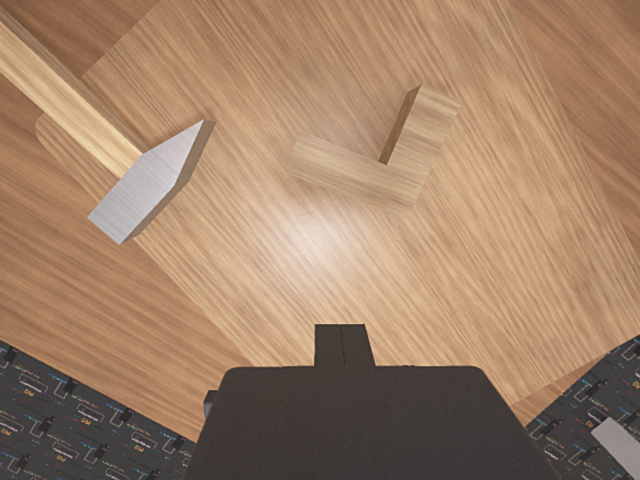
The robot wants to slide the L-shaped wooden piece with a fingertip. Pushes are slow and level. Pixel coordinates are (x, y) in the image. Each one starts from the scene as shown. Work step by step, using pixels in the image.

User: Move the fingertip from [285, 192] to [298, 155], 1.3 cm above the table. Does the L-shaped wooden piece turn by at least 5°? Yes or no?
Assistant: Center of mass: [375, 160]
Looking along the push, its line passes 5.5 cm left of the center of mass.
Pushing on the left turns it clockwise.
Answer: Yes

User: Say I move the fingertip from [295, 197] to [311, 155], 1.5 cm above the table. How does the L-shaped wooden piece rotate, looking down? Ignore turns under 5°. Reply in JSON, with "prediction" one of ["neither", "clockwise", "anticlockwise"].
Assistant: Center of mass: [375, 160]
Looking along the push, its line passes 4.6 cm left of the center of mass.
Pushing on the left turns it clockwise.
Answer: {"prediction": "clockwise"}
